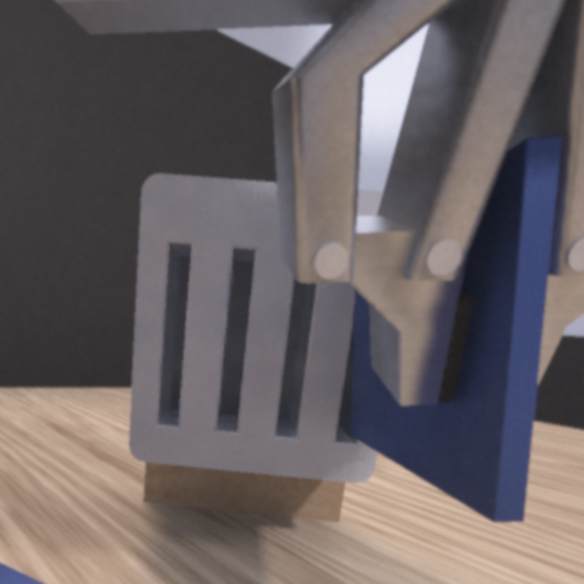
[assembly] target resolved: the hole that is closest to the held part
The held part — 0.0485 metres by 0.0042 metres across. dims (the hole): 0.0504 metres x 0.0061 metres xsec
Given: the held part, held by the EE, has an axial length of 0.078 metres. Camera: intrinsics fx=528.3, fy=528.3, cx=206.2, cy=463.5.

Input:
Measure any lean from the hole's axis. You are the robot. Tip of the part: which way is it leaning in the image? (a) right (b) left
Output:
b

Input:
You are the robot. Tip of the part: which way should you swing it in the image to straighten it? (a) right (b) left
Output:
a

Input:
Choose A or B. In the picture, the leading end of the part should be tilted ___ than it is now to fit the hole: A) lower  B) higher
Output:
B

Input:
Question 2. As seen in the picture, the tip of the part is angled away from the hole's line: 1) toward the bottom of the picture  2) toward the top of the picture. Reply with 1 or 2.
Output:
1

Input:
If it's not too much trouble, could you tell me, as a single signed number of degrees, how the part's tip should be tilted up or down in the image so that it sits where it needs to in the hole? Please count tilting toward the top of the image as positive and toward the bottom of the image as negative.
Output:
+3°

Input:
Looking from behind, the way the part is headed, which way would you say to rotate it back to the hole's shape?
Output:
Clockwise.

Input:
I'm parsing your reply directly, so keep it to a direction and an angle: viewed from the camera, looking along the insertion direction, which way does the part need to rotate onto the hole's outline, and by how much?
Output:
clockwise 7°

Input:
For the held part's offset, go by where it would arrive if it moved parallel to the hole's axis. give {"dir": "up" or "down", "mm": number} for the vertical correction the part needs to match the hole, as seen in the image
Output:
{"dir": "down", "mm": 2}

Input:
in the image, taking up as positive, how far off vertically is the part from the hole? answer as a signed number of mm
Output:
+2 mm
